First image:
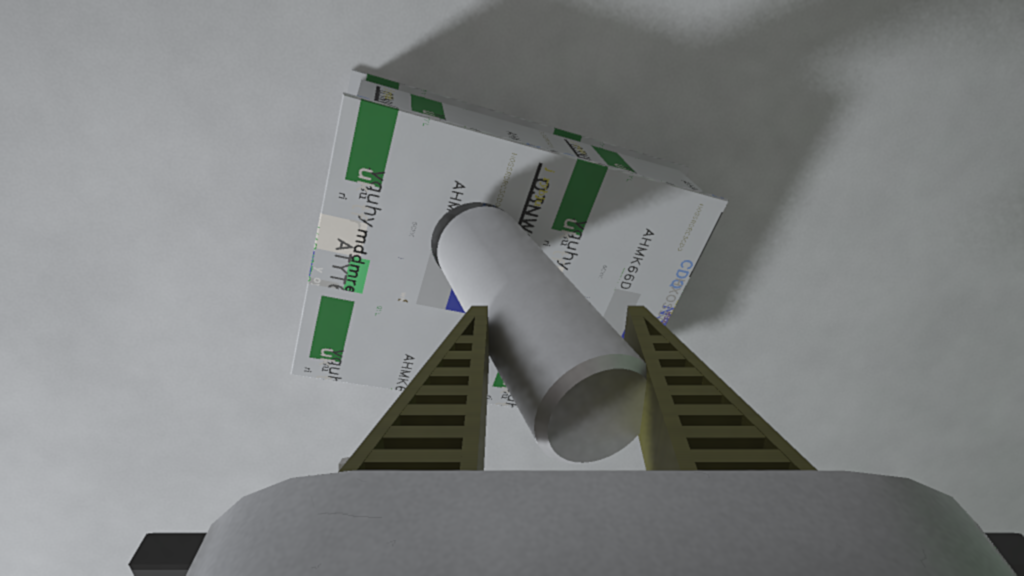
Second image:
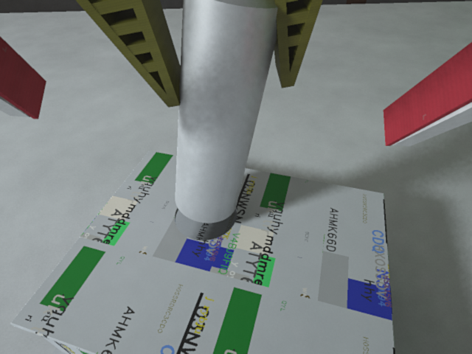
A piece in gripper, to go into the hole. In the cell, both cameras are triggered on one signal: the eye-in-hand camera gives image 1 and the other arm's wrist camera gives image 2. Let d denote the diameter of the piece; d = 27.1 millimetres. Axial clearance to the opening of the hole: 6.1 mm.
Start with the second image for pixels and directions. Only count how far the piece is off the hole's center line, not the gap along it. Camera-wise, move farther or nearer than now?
Nearer
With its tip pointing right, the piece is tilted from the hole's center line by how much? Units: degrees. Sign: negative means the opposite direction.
-11
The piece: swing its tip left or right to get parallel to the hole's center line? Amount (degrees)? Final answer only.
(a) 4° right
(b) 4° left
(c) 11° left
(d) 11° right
d
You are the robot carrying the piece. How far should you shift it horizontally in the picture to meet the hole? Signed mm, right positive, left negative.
-1 mm
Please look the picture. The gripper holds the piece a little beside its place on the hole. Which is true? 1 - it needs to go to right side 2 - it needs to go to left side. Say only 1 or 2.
2
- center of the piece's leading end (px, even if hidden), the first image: (478, 245)
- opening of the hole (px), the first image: (475, 243)
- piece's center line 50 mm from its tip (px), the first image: (537, 328)
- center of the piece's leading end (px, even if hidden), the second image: (206, 201)
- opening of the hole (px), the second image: (205, 214)
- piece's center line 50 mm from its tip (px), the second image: (220, 101)
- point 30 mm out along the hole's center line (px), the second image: (198, 164)
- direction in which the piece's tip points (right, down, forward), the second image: [-0.16, 0.73, 0.66]
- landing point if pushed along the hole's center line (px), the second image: (207, 210)
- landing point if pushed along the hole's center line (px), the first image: (476, 237)
